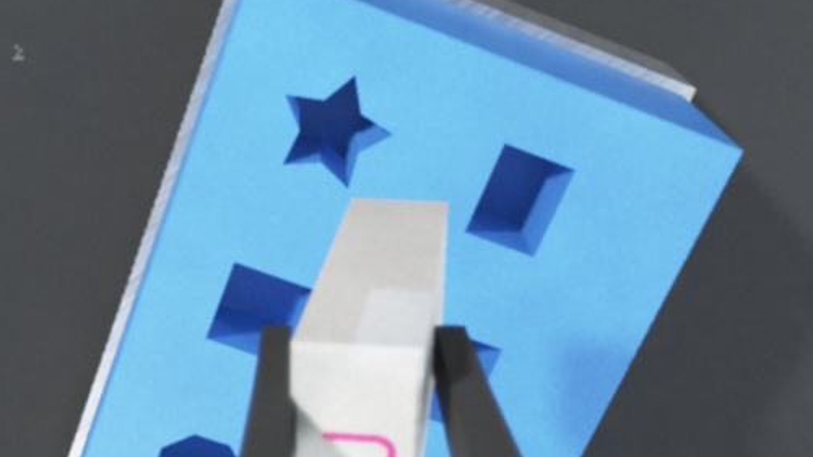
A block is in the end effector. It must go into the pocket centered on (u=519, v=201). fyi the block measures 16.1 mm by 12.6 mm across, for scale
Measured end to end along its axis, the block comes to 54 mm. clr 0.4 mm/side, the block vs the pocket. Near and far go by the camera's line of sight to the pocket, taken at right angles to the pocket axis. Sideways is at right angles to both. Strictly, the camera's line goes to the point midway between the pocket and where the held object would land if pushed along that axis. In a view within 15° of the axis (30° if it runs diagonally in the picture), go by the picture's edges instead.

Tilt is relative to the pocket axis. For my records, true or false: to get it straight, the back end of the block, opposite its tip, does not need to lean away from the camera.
False
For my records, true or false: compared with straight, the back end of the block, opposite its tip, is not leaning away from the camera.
True
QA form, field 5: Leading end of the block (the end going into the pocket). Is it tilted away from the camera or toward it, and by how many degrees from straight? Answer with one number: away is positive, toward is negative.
6°
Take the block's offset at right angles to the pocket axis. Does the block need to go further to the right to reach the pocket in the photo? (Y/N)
Y
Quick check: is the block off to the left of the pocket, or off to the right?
It's off to the left.
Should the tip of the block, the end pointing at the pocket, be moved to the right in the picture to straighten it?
No
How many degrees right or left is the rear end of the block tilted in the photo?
7° left.
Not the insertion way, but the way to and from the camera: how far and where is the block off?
17.8 mm too close to the camera
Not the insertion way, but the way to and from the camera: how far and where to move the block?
17.8 mm farther from the camera
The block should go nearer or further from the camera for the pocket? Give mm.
Further, 17.8 mm.
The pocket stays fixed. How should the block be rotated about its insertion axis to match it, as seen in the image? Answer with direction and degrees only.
clockwise 21 degrees
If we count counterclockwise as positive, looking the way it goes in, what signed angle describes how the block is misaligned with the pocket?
21°
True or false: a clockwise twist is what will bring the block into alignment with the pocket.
True
